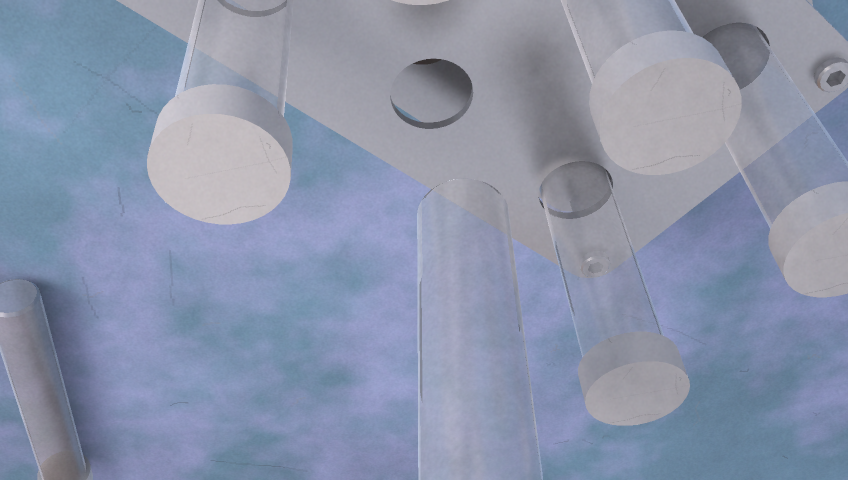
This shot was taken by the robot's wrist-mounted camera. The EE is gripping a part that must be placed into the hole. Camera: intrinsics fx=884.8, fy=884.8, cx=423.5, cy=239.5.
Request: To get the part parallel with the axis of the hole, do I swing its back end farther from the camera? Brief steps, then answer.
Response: If it were straight, the part would be seen about 42° from end-on
It's seen about 39° from end-on
Its back end leans 42 - 39 = 3° closer to the camera, so its tip points farther from the camera
Final answer: yes

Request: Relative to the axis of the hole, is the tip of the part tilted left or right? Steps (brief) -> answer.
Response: Tip at x=462, y=211
30 mm back along its center line: x=472, y=359
If it were straight, that would be at x=485, y=365
The difference has a component of 12.7 px left
At about 7.83 px/mm, that's 12.7 / 7.83 = 1.6 mm
Its back end leans asin(1.6 / 30) = 3° that way, so its tip points right
Final answer: right

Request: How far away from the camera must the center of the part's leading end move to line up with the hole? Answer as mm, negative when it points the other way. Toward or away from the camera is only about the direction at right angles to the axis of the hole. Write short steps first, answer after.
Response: Tip at x=462, y=211, hole at x=431, y=94
Gap along the axis ≈ 33.5 mm
Pushed straight in, it lands at x=444, y=89
Its miss has a component of 3.5 px closer to the camera
Scale that way ≈ 4.65 px/mm
Offset = 3.5 / 4.65 = 0.8 mm
Final answer: 0.8

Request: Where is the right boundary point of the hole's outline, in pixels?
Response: x=473, y=88

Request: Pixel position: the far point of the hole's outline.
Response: x=436, y=128

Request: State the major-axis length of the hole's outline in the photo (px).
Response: 83 px

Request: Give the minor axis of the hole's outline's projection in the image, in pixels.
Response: 69 px

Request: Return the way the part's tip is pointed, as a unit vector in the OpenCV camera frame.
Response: [-0.01, -0.65, 0.76]
